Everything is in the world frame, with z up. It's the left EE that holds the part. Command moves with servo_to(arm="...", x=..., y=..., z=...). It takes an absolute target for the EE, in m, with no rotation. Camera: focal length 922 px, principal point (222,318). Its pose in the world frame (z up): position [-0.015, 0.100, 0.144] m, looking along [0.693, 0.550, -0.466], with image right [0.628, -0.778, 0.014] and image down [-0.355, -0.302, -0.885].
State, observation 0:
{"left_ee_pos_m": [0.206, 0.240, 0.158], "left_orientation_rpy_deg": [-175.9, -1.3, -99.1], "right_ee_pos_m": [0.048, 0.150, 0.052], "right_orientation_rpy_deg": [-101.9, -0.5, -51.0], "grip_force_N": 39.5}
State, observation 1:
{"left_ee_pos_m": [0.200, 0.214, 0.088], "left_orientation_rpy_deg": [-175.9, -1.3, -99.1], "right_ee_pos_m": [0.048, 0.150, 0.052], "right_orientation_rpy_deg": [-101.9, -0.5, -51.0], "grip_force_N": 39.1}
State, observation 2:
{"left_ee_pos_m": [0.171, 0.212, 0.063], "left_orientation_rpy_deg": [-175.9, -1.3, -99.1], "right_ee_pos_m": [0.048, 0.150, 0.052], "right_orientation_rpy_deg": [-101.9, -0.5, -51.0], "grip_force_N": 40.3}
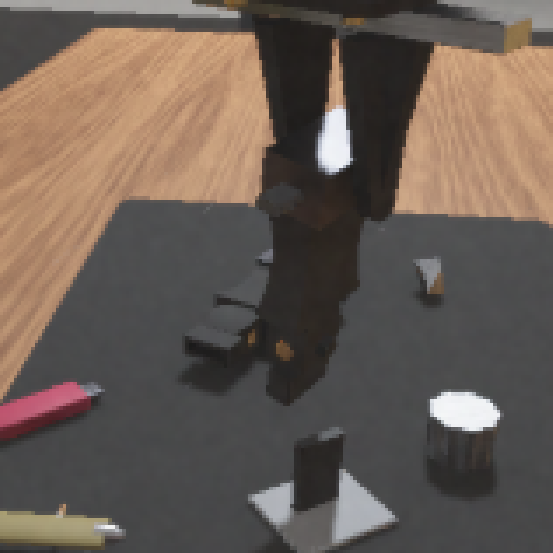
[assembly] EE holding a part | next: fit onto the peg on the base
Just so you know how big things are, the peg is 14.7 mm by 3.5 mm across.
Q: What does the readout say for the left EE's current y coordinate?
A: 0.212

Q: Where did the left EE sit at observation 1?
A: [0.200, 0.214, 0.088]
